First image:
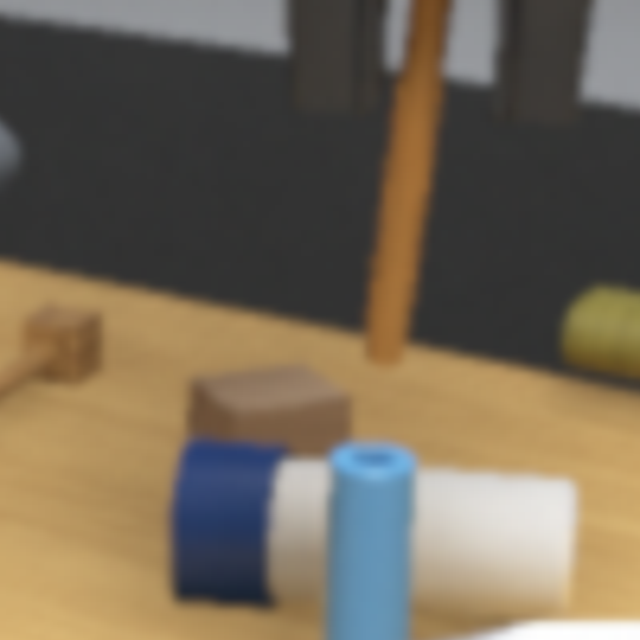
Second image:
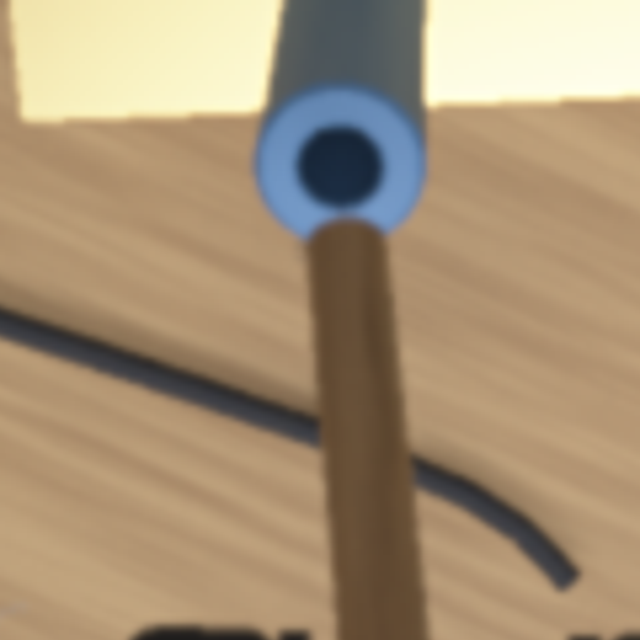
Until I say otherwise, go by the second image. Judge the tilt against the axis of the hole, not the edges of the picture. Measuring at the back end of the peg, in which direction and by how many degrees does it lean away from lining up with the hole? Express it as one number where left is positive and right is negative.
-7°
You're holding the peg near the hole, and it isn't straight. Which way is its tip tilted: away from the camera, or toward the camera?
toward
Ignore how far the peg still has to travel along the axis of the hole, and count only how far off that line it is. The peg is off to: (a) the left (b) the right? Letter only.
b
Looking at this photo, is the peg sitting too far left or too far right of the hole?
It's sitting too far right.
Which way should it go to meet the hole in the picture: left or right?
Left
